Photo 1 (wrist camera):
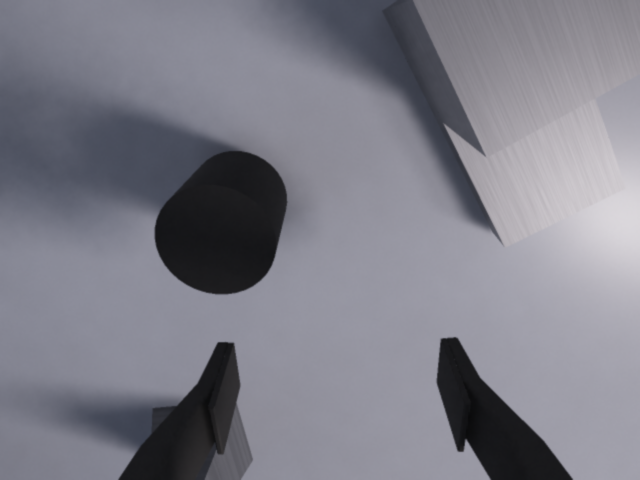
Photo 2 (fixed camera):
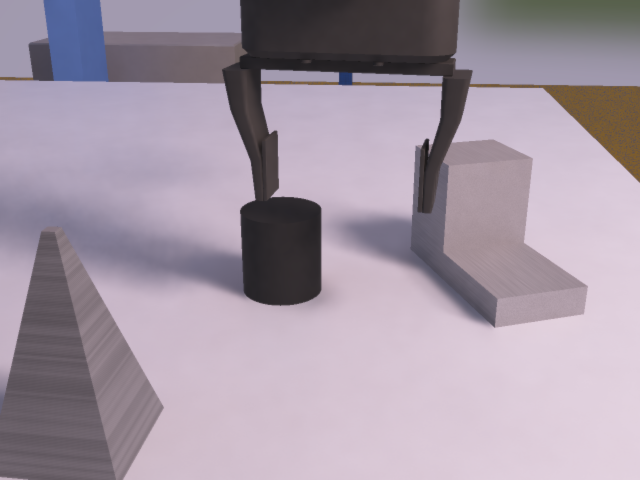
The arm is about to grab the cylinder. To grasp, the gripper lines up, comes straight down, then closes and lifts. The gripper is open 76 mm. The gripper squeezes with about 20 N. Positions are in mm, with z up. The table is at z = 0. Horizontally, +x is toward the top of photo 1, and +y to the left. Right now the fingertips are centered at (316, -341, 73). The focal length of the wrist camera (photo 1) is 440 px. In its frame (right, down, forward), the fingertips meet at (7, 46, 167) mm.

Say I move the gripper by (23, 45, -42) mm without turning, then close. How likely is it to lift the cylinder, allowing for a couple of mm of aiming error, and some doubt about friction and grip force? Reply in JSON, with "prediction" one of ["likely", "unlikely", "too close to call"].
{"prediction": "likely"}
